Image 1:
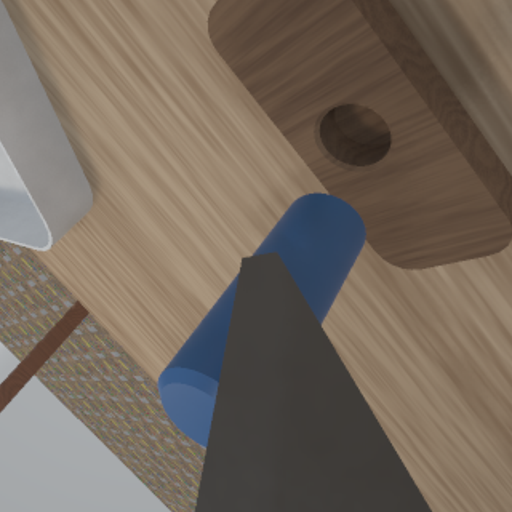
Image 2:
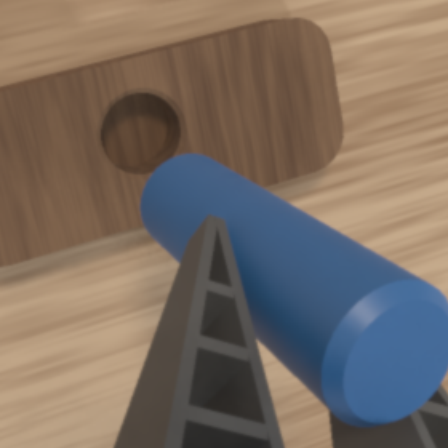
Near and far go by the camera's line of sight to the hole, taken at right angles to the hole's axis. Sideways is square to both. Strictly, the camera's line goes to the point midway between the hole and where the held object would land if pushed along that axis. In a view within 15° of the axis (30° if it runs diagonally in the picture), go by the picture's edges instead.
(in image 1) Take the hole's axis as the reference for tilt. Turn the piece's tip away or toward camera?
toward
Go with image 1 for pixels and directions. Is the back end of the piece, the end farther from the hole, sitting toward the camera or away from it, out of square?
Toward the camera
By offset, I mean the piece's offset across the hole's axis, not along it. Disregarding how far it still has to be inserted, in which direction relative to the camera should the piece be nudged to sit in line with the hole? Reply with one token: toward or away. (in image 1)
away
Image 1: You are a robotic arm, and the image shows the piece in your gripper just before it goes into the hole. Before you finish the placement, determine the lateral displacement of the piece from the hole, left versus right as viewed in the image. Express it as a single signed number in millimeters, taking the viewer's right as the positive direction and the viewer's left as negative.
+7.5 mm
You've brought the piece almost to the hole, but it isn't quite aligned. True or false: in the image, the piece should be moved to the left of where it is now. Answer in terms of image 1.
True
